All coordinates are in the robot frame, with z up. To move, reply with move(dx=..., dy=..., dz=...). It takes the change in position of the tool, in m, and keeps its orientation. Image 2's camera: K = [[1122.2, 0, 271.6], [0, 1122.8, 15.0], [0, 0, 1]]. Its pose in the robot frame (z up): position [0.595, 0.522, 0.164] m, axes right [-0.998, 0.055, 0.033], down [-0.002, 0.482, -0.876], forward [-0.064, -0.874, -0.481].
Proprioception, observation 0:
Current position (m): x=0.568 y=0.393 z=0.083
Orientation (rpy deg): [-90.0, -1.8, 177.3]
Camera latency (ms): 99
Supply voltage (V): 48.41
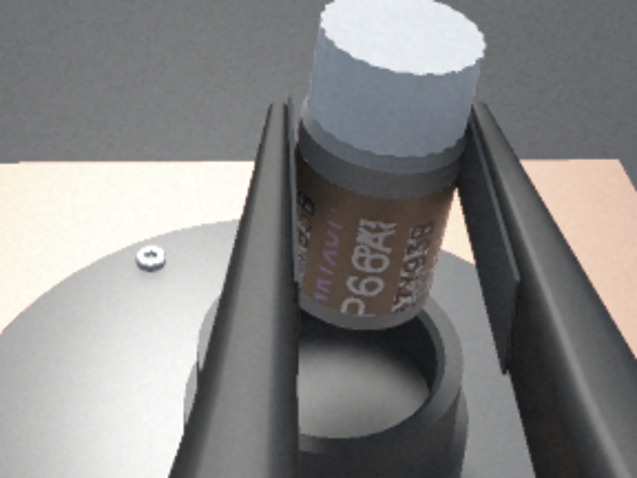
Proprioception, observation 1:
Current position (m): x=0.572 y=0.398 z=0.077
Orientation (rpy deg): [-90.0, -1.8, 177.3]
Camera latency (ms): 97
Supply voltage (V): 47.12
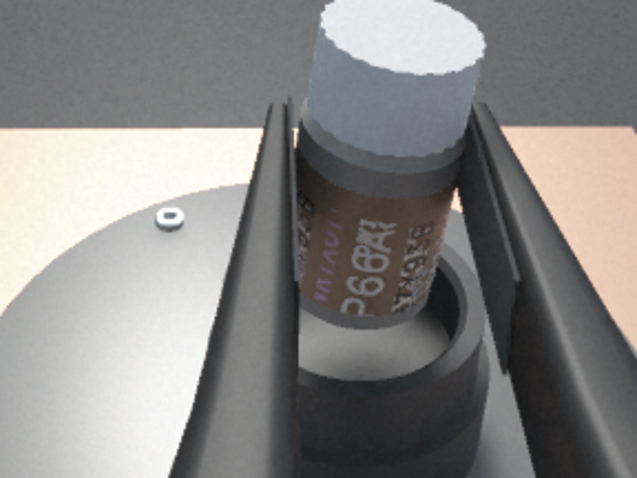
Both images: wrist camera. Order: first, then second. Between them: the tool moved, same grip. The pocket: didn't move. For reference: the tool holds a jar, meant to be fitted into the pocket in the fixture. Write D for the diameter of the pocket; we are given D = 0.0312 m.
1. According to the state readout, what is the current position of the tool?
x=0.572 y=0.398 z=0.077

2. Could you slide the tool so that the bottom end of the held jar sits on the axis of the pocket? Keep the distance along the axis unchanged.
move(dx=-0.001, dy=-0.001, dz=0.000)

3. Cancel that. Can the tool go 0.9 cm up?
move(dx=0.000, dy=0.000, dz=0.009)
